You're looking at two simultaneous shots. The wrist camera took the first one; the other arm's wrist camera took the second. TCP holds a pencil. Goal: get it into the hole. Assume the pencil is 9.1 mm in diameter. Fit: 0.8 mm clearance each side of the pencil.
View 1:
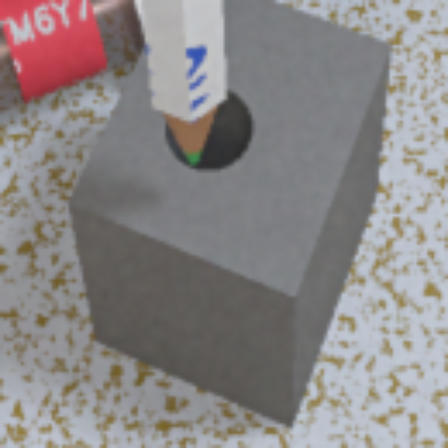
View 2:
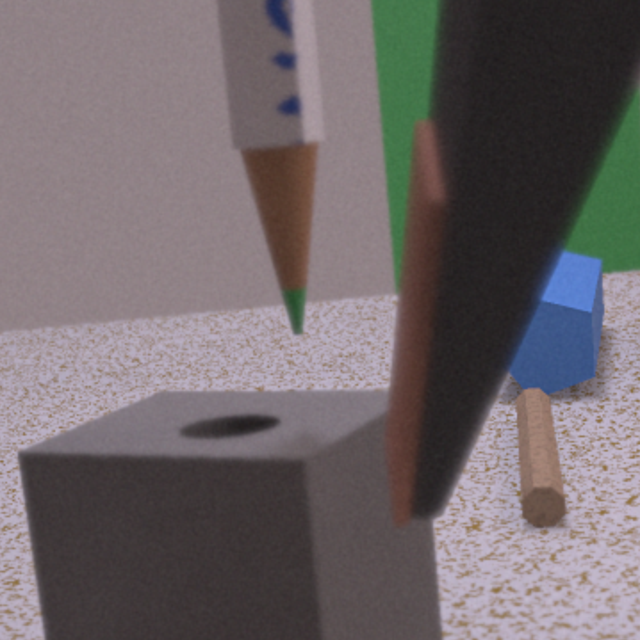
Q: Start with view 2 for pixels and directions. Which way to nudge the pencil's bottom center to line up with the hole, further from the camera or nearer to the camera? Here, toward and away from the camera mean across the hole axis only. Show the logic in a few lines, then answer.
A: View 2: bottom at (298, 334), hole at (229, 426)
View 1: bottom at (193, 160), hole at (209, 127)
Let g be the gap along the axis, d the offset away from view 2's camera, and s the offset to the right in view 2
s ≈ 8.0 mm
In view 2 it looks 8.5 mm out along the axis: 0.98 g + 0.21 d - 0.01 s = 8.5
In view 1 it looks -2.0 mm across the axis (right is positive): 1.0 d + 0.03 s = -2.0
Solving: g = 9.2 mm, d = -2.2 mm
Answer: Further

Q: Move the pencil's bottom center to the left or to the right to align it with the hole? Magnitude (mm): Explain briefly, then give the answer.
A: Bottom at (298, 334), hole at (229, 426)
Gap along the axis ≈ 9.2 mm
Pushed straight in, it lands at (307, 423)
Its miss has a component of 77.3 px to the right
Scale that way ≈ 9.7 px/mm
Offset = 77.3 / 9.7 = 8.0 mm
Answer: Left, 8.0 mm

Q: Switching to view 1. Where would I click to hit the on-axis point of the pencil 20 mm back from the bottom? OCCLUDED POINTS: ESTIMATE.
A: (187, 77)

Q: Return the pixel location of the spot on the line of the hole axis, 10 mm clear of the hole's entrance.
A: (206, 89)

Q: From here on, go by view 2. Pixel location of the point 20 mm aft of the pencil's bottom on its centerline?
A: (277, 133)

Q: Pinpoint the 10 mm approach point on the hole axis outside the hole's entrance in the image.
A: (219, 331)

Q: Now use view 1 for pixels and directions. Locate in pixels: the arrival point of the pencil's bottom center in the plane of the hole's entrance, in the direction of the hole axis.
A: (196, 194)

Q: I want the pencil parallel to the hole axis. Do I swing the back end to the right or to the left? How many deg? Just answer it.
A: 0°

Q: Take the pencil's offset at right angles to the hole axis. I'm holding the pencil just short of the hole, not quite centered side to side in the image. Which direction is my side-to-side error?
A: Leftward.
